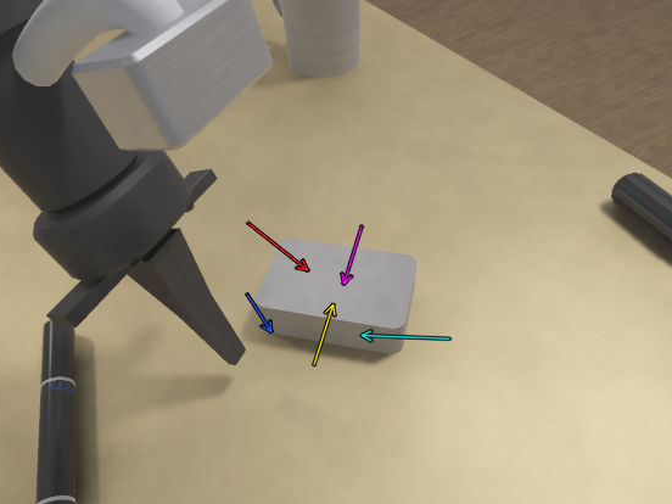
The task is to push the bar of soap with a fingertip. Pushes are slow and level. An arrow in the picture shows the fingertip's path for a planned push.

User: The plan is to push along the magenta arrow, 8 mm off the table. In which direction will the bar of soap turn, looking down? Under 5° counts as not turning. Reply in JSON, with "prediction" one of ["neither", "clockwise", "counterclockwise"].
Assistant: {"prediction": "neither"}
